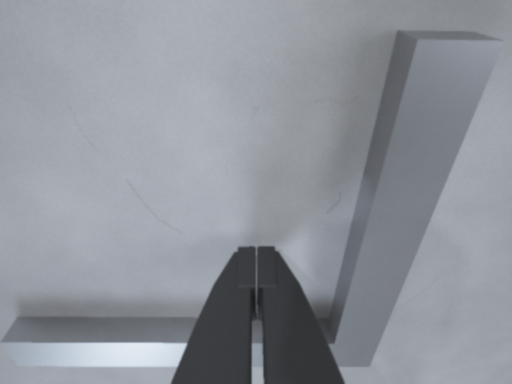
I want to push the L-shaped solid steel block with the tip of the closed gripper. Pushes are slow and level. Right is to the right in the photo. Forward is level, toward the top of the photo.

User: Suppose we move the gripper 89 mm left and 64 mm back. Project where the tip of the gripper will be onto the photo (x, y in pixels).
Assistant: (71, 356)

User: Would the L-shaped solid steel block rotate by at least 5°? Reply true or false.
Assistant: true

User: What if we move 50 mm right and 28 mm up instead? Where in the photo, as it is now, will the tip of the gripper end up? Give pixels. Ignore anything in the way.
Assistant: (425, 331)
